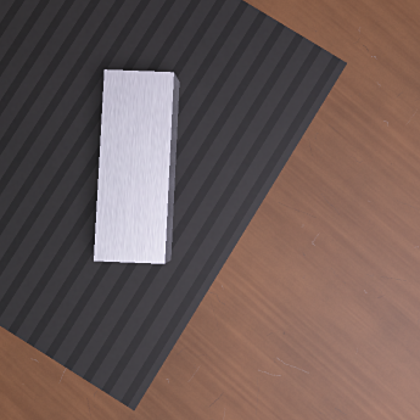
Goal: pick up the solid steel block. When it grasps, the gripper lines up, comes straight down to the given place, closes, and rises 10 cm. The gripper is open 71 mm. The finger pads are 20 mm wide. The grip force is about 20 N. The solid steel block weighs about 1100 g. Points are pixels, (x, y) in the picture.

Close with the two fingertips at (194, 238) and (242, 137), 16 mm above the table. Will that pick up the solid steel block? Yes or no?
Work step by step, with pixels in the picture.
Way in: clear.
Between the pads: nothing. They close 7 mm to the side of it.
Answer: No
